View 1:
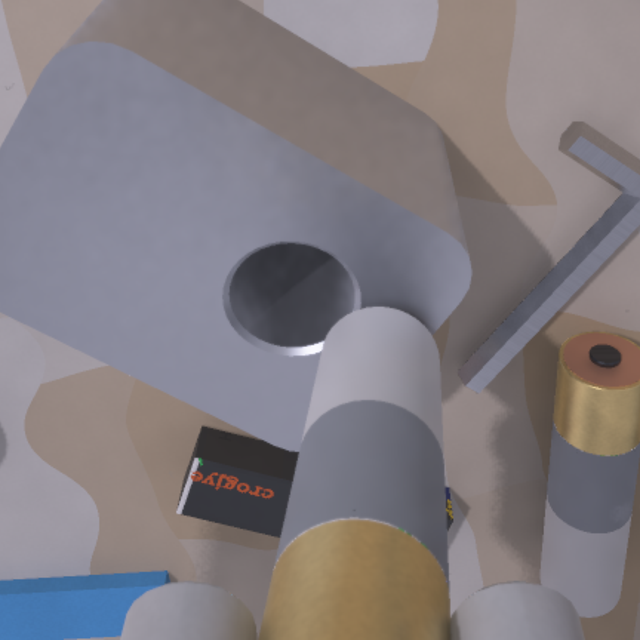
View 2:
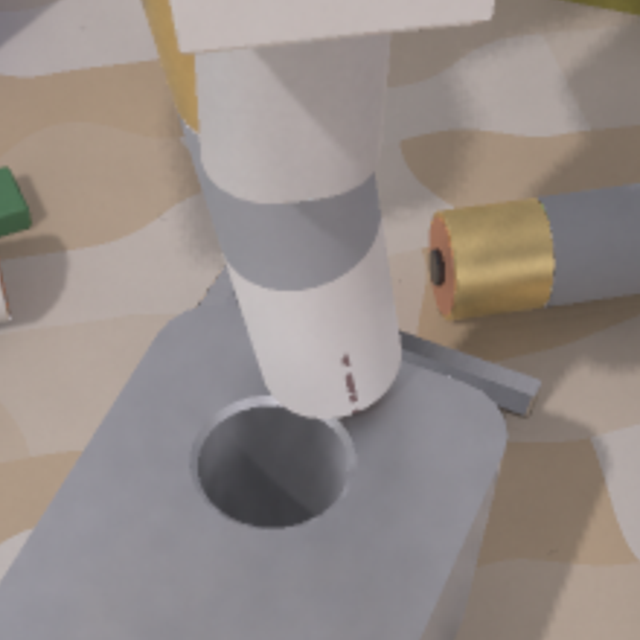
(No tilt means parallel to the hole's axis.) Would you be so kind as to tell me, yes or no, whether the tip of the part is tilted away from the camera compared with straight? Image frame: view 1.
Yes
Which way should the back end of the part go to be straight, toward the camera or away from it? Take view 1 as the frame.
Away from the camera, by 10.7°.
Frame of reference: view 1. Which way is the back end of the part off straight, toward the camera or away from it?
Toward the camera, by 10.7°.
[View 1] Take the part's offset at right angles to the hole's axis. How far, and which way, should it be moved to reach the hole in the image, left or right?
13.7 mm left
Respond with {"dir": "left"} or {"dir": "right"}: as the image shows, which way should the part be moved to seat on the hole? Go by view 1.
{"dir": "left"}
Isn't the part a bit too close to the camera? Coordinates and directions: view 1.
No
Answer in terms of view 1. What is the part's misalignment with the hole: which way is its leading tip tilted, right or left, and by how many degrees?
Right, 4.6 degrees
